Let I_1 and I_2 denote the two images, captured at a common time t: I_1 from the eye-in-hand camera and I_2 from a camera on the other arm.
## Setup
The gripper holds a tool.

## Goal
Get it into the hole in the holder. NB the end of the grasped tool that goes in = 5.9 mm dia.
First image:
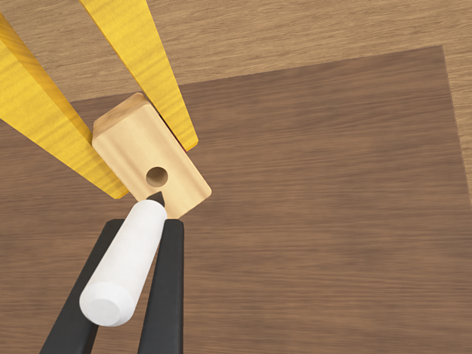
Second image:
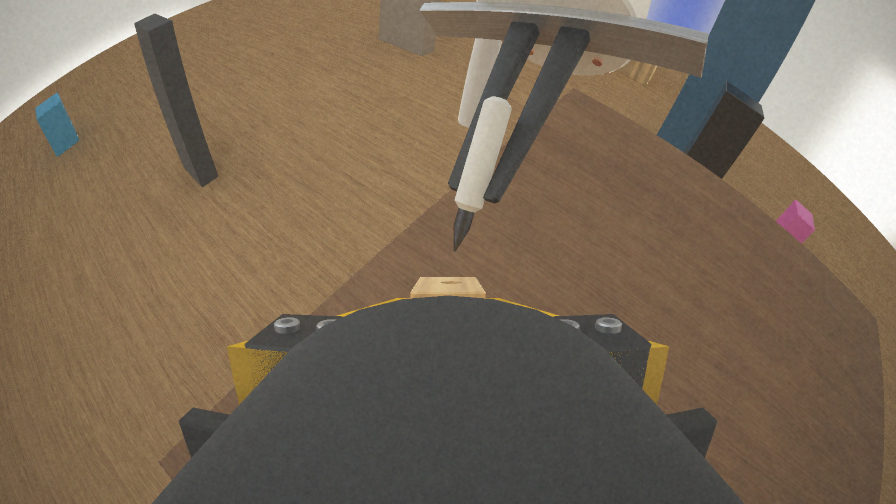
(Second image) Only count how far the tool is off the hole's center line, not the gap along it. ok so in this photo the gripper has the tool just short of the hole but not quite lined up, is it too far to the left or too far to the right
too far to the right

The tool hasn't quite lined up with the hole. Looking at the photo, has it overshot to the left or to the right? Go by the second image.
It has overshot to the right.

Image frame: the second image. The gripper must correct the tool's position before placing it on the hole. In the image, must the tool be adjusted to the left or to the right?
To the left

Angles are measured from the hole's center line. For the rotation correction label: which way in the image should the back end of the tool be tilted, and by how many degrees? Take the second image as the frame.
Left, 16.3°

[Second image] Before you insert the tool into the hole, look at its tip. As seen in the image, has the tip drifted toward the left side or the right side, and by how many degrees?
The left side, 16.3 degrees

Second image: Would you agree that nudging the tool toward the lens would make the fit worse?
No

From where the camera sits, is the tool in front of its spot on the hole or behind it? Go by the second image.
behind

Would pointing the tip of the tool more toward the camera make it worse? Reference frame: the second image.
No
